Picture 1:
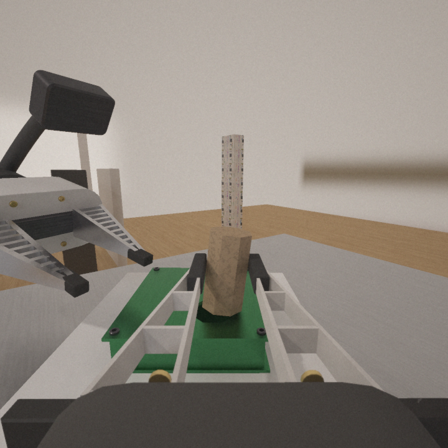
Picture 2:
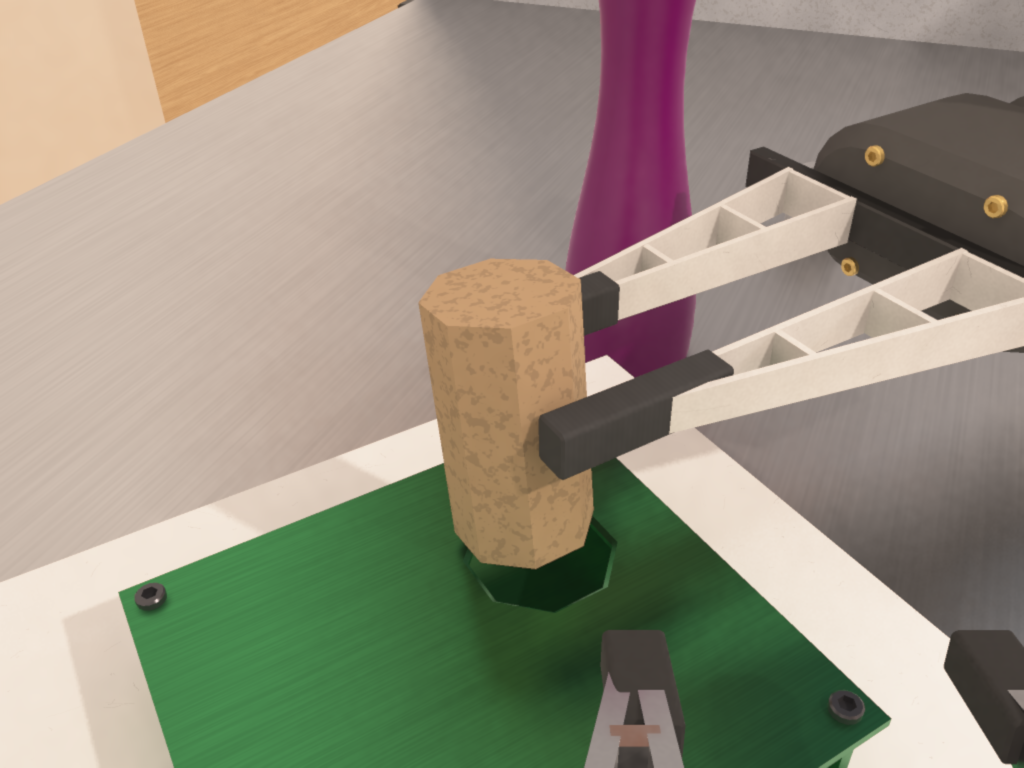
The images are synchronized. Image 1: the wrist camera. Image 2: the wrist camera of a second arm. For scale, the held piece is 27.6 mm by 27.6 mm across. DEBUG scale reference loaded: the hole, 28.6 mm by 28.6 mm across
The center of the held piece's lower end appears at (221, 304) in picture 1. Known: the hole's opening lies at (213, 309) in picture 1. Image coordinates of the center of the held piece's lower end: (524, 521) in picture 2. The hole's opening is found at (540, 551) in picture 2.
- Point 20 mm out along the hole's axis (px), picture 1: (213, 284)
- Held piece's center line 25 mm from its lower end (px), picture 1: (225, 272)
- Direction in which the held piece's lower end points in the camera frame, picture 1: [-0.11, 0.97, 0.20]
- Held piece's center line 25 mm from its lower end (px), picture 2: (514, 424)
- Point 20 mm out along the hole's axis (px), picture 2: (540, 481)
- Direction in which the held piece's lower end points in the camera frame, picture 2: [0.09, 0.85, 0.52]
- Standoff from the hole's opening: 4.0 mm
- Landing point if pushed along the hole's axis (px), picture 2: (524, 534)
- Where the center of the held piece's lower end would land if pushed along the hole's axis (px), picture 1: (221, 309)
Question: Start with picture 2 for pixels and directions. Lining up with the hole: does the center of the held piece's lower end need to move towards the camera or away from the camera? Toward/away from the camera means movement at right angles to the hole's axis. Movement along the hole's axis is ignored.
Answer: Towards
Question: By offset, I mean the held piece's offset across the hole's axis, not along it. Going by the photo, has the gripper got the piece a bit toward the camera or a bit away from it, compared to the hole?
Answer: A bit away from the camera, 5.1 mm.
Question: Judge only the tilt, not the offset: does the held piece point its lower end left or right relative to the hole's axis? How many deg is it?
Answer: 4° right
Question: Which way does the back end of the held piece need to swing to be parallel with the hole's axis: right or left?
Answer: Right
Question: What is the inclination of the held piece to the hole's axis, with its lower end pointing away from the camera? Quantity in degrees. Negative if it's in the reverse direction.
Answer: -5
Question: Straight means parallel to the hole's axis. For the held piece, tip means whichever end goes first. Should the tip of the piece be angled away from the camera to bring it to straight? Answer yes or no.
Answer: yes
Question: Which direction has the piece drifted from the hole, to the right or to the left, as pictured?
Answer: It has drifted to the left.
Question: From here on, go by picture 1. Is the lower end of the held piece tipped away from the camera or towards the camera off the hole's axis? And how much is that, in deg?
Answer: 1° towards
